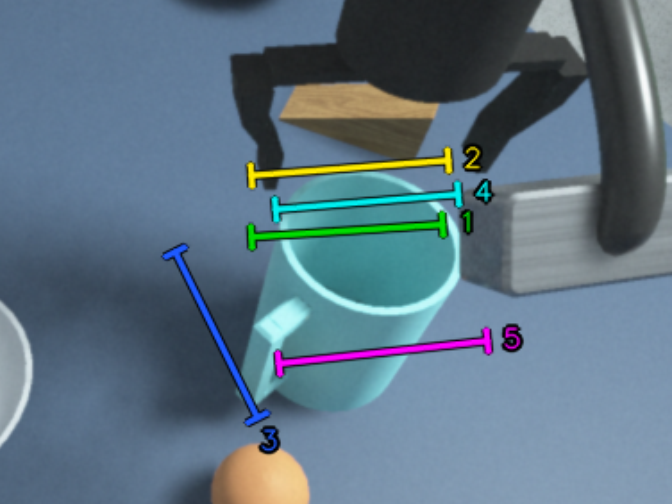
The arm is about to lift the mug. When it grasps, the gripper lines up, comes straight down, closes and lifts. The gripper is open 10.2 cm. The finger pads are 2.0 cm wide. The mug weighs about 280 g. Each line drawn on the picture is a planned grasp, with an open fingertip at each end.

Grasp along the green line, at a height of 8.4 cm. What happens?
It's held firmly, and lifts cleanly.
